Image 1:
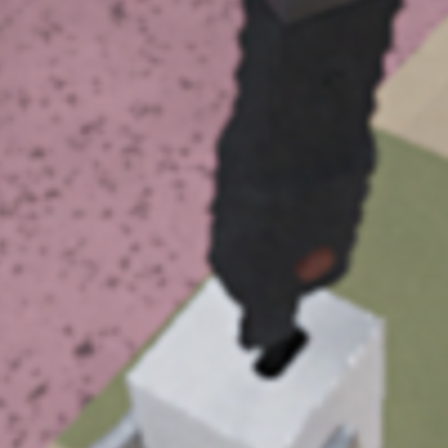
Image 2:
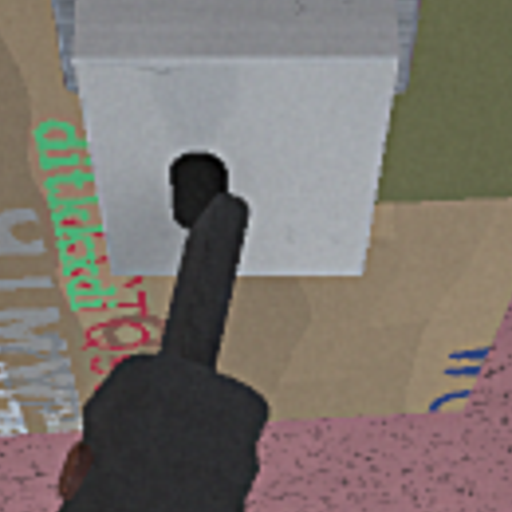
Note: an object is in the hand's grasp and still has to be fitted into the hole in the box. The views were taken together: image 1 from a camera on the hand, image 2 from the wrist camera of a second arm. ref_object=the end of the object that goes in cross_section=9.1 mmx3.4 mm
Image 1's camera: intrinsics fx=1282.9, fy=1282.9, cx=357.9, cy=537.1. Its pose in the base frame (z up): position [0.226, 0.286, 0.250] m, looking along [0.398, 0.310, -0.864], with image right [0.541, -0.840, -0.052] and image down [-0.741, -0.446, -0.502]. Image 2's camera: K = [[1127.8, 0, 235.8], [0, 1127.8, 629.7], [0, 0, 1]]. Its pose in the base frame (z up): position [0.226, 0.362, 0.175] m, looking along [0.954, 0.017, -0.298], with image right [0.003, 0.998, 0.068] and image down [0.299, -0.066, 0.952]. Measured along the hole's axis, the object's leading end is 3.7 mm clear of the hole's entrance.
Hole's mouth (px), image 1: [281, 352]
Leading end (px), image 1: [266, 335]
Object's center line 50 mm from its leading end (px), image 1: [308, 87]
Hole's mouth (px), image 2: [199, 194]
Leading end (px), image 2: [218, 222]
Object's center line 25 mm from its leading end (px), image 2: [159, 476]
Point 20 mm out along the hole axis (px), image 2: [197, 392]
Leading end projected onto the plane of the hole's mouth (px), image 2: [218, 187]
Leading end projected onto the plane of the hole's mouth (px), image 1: [267, 351]
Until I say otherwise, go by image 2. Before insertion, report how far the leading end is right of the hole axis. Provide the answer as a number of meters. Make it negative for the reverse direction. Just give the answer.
+0.002
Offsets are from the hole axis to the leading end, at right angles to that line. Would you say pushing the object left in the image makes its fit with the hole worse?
No
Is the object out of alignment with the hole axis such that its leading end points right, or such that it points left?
Right
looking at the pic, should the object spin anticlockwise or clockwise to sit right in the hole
anticlockwise
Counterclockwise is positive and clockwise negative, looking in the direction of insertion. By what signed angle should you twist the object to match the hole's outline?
+25.7°
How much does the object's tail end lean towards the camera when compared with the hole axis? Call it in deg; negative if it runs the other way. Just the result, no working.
+0.1
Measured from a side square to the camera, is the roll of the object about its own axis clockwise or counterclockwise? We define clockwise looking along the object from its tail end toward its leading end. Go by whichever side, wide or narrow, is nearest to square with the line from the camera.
Clockwise
